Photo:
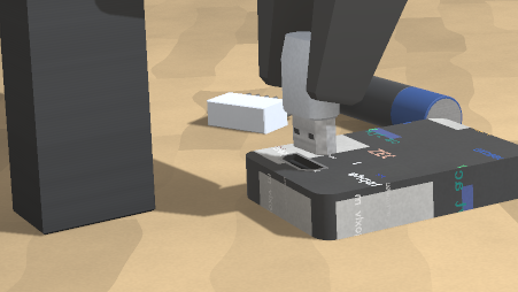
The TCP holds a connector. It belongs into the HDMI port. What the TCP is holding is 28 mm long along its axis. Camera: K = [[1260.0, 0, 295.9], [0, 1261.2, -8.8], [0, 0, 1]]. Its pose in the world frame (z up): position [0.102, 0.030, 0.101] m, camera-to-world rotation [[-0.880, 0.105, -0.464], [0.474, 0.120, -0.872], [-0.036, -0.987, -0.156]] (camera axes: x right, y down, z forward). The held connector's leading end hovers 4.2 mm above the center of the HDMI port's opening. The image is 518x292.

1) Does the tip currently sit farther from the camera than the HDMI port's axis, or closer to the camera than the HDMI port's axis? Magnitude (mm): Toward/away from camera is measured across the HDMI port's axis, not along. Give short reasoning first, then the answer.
Tip at (312, 149), HDMI port at (300, 162)
Gap along the axis ≈ 4.2 mm
Pushed straight in, it lands at (312, 166)
Its miss has a component of 4.2 px closer to the camera
Scale that way ≈ 1.19 px/mm
Offset = 4.2 / 1.19 = 3.5 mm
Answer: 3.5 mm closer

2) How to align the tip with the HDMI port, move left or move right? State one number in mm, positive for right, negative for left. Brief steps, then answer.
Tip at (312, 149), HDMI port at (300, 162)
Gap along the axis ≈ 4.2 mm
Pushed straight in, it lands at (312, 166)
Its miss has a component of 11.9 px right
Scale that way ≈ 4.09 px/mm
Offset = 11.9 / 4.09 = 2.9 mm
Answer: -2.9

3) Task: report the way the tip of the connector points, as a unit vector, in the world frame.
[0.00, 0.00, -1.00]

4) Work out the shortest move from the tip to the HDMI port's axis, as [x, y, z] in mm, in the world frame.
[0.9, -4.5, 0.0]

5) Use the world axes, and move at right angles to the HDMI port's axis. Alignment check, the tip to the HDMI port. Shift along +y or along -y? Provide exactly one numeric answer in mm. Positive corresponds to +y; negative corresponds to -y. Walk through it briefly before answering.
Move right ≈ -2.9 mm, along [-0.88, 0.47, 0.00]
Move farther from the camera ≈ 3.5 mm, along [-0.47, -0.88, 0.00]
y: -2.9 × 0.47 + 3.5 × -0.88 = -4.4 mm
Answer: -4.4

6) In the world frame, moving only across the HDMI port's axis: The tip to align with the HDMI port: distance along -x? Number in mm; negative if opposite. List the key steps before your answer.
Move right ≈ -2.9 mm, along [-0.88, 0.47, 0.00]
Move farther from the camera ≈ 3.5 mm, along [-0.47, -0.88, 0.00]
x: -2.9 × -0.88 + 3.5 × -0.47 = 0.9 mm
Answer: -0.9

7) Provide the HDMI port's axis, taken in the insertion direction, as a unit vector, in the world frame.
[0.00, 0.00, -1.00]
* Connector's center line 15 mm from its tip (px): (310, 88)
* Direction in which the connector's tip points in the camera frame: [0.04, 0.99, 0.16]
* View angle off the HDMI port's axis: 73°
